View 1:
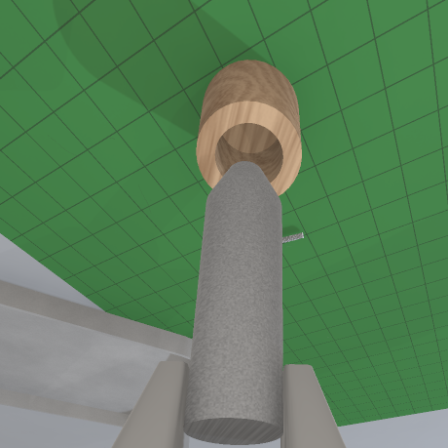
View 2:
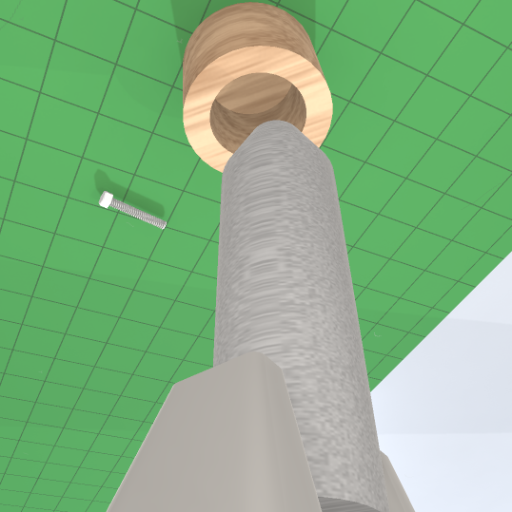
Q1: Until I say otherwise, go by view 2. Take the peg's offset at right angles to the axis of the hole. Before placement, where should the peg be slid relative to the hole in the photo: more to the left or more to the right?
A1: It should be slid more to the left.
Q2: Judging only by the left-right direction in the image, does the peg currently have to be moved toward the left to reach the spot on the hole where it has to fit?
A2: Yes
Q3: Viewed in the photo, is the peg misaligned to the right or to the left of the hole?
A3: Right
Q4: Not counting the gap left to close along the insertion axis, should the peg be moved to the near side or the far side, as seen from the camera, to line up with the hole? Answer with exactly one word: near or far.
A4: far
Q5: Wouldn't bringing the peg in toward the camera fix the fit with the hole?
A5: No
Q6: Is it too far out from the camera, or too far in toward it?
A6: Too far in toward the camera, 2.2 mm.
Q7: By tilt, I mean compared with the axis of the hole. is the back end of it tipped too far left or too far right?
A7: left
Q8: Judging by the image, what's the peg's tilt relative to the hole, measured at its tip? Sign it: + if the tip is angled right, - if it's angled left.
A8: 5°
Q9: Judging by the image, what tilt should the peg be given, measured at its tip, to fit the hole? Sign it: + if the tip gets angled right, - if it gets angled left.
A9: -5°
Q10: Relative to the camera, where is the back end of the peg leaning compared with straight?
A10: Away from the camera
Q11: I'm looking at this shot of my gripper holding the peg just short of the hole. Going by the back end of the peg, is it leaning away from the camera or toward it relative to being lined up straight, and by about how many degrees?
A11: Away from the camera, 2°
